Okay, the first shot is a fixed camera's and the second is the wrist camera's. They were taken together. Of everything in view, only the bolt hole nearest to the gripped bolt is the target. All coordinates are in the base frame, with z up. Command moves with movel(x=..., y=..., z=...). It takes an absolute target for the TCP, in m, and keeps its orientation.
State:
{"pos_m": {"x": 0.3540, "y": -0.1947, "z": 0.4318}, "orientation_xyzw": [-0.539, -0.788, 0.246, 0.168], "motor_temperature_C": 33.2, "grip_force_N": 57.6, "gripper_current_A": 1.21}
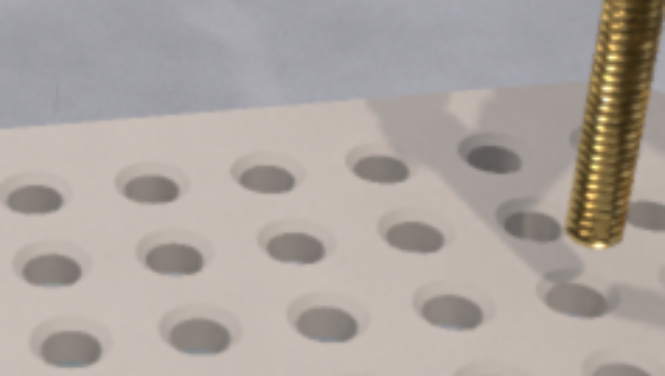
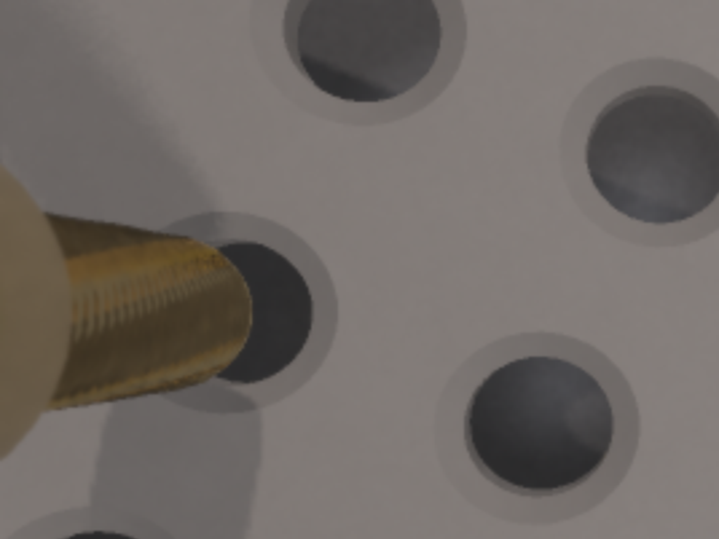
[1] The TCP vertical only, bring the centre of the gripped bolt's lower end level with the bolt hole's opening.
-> movel(x=0.3540, y=-0.1947, z=0.4220)
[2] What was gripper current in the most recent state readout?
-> 1.21 A
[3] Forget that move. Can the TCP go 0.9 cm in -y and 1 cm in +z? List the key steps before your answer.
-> Now at {"x": 0.3540, "y": -0.1947, "z": 0.4318}
Move by {"x": 0.0000, "y": -0.0090, "z": 0.0100}
x: 0.3540 + 0.0000 = 0.3540
y: -0.1947 - 0.0090 = -0.2037
z: 0.4318 + 0.0100 = 0.4418
Answer: movel(x=0.3540, y=-0.2037, z=0.4418)
